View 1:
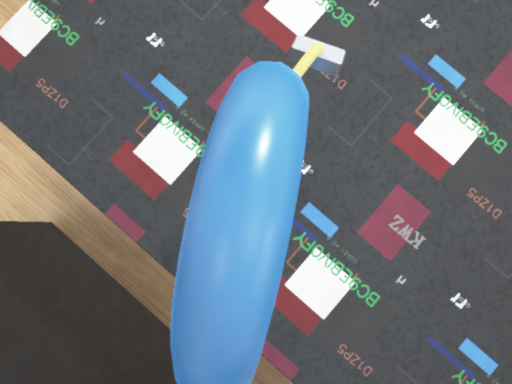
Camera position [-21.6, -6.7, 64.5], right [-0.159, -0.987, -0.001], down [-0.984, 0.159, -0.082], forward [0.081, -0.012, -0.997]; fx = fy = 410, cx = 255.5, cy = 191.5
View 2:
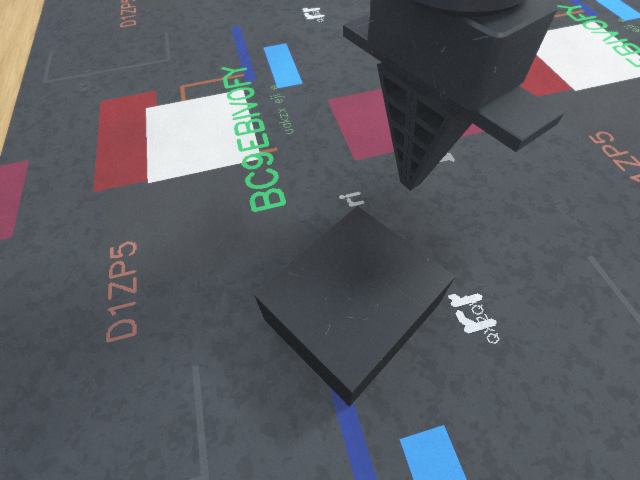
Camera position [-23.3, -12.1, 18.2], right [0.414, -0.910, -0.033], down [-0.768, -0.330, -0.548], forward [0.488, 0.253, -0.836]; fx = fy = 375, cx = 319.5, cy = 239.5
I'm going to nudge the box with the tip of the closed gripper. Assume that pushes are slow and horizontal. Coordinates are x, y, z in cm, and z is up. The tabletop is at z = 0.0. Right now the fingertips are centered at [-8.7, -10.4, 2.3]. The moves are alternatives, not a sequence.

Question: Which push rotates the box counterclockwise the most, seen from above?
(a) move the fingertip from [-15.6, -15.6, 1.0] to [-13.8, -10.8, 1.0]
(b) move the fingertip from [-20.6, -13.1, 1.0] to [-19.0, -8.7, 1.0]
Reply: (a)

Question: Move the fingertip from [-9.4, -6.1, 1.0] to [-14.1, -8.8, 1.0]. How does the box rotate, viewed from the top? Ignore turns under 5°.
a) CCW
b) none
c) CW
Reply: c

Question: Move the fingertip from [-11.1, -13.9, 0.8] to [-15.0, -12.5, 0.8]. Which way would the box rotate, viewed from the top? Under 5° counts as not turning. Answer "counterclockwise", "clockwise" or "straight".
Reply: clockwise

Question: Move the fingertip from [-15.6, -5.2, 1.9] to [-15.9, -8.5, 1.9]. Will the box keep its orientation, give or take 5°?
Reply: Yes.

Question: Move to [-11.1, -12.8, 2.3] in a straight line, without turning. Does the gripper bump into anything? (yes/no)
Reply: no

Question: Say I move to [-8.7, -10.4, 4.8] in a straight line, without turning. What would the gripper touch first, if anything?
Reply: Nothing
